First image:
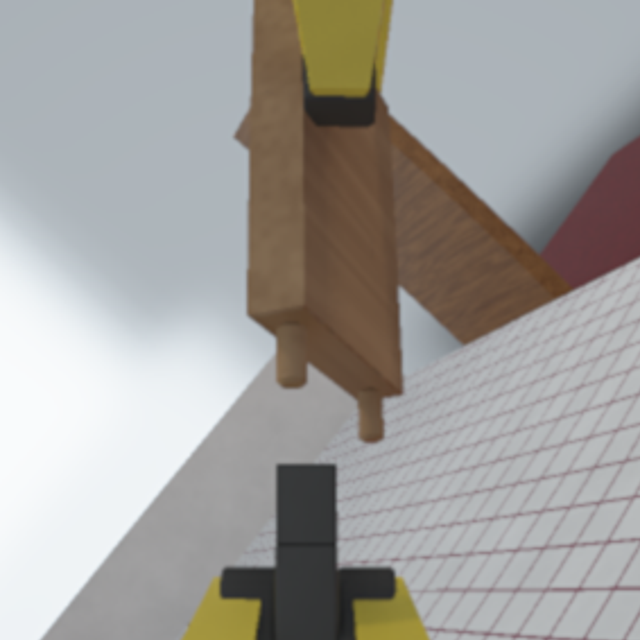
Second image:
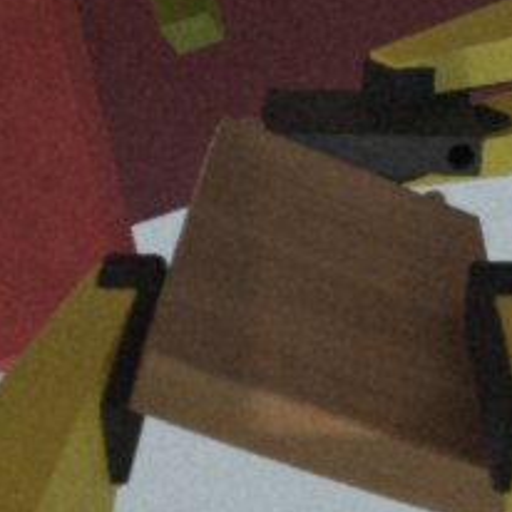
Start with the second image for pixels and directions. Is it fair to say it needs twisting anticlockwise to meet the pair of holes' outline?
Yes
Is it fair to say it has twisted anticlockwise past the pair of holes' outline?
No
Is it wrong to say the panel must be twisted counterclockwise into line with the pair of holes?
No
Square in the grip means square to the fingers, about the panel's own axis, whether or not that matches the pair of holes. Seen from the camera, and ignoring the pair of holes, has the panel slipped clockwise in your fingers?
Yes
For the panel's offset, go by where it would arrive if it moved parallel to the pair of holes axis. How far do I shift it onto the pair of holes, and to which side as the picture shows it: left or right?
4.6 mm to the right
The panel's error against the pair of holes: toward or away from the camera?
Toward
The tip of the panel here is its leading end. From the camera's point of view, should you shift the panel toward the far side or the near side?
The far side
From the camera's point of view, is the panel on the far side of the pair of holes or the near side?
The near side
